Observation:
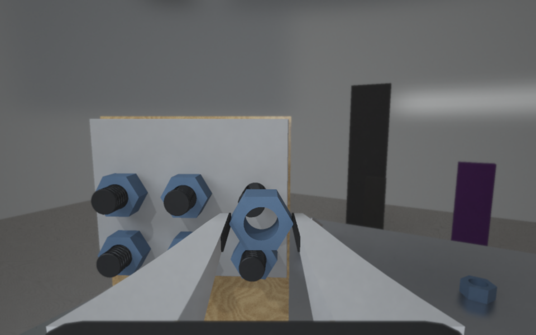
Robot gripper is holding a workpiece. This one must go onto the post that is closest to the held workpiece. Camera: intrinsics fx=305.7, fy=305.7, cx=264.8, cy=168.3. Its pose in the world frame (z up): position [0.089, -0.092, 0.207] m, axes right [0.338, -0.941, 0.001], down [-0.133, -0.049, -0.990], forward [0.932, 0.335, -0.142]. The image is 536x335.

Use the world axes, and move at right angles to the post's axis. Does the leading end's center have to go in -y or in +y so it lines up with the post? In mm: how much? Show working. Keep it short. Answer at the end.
Move right ≈ -8.4 mm, along [0.27, -0.92, -0.29]
Move away from the camera ≈ 3.1 mm, along [-0.08, 0.28, -0.96]
y: -8.4 × -0.92 + 3.1 × 0.28 = 8.6 mm
So: +y, 8.6 mm

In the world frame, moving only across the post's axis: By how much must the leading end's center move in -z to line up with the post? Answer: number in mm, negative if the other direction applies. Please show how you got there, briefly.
Move right ≈ -8.4 mm, along [0.27, -0.92, -0.29]
Move away from the camera ≈ 3.1 mm, along [-0.08, 0.28, -0.96]
z: -8.4 × -0.29 + 3.1 × -0.96 = -0.5 mm
So: 0.5

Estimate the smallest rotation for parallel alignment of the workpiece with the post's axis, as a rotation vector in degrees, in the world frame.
[-1, 3, -3]

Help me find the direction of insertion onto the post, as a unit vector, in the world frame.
[0.96, 0.29, 0.00]

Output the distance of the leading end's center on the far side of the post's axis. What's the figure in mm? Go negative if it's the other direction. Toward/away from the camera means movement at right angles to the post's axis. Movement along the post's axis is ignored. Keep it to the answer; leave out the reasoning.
-3.1

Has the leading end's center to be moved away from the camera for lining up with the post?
yes

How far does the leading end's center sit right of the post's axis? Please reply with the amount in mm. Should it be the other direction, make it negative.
8.4

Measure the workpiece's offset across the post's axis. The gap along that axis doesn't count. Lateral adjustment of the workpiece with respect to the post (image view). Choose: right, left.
Left

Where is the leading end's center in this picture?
(261, 213)

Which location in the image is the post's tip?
(251, 204)

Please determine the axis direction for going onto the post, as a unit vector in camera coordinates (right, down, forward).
[0.05, -0.14, 0.99]

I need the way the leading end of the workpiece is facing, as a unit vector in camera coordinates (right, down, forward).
[0.00, -0.19, 0.98]

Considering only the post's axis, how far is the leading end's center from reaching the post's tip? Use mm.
Unclear at this size: roughly 22 to 45 mm. A closer look would help.

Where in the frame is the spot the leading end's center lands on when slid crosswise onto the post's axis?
(247, 214)

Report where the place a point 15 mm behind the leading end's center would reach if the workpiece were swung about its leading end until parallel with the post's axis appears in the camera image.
(259, 221)

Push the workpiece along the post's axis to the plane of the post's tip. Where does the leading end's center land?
(263, 203)
